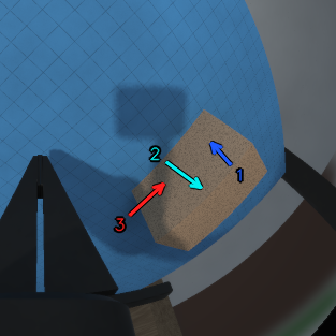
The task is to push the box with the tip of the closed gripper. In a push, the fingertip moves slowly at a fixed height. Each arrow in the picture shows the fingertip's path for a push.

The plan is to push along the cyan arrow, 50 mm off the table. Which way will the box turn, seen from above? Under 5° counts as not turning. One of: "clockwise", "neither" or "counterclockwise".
neither

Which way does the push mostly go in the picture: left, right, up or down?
right

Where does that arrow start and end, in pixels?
From (167, 162) to (200, 187)
